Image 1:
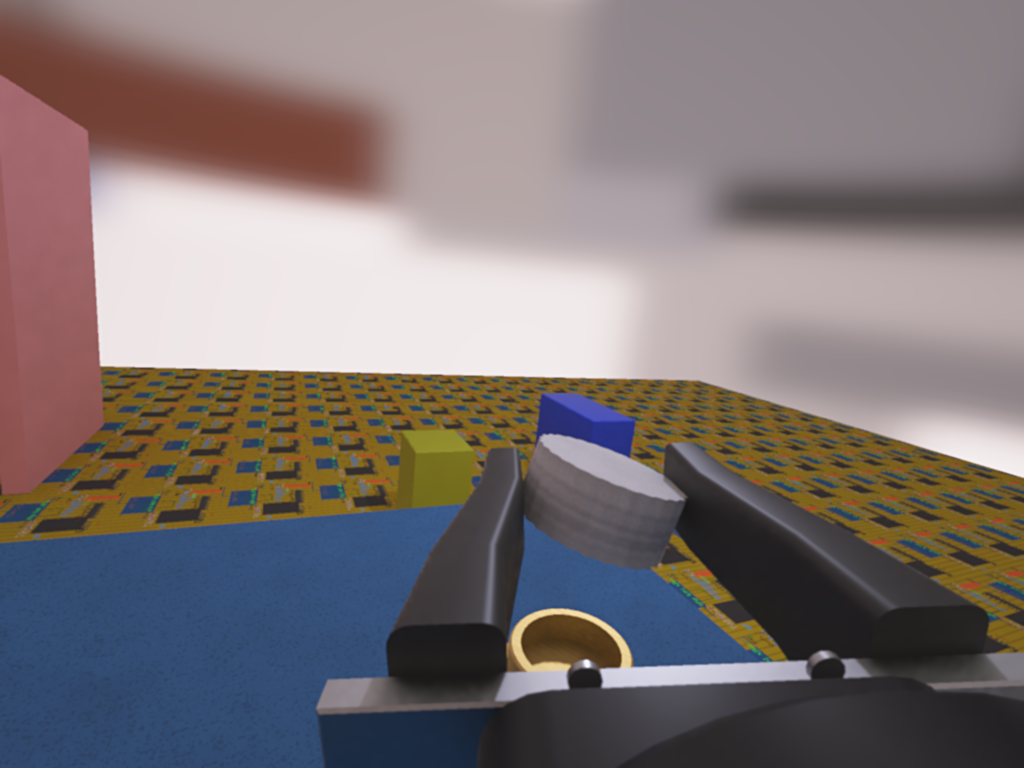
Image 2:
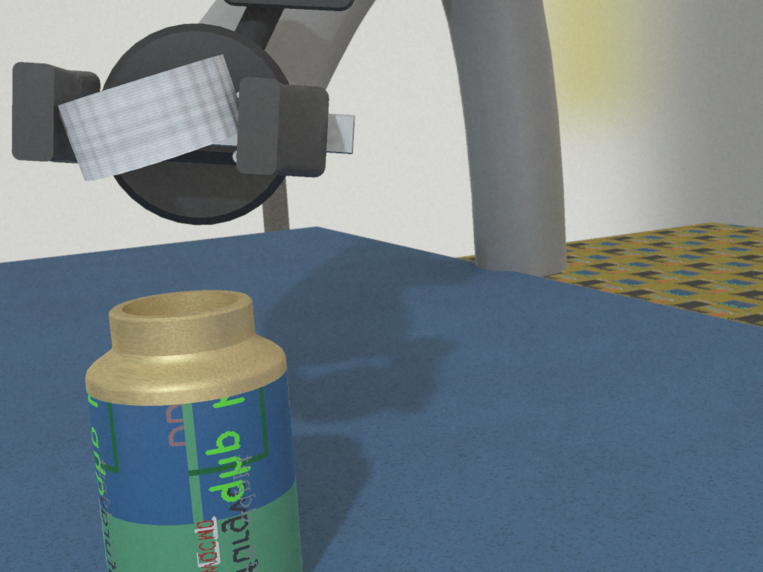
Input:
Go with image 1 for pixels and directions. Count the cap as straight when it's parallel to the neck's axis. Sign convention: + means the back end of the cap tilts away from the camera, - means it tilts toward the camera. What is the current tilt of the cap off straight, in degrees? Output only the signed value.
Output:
+7
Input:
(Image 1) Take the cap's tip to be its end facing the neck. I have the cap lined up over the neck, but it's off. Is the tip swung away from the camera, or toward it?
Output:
Toward the camera.
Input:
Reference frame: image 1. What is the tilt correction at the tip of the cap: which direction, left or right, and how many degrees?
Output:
Right, 13°
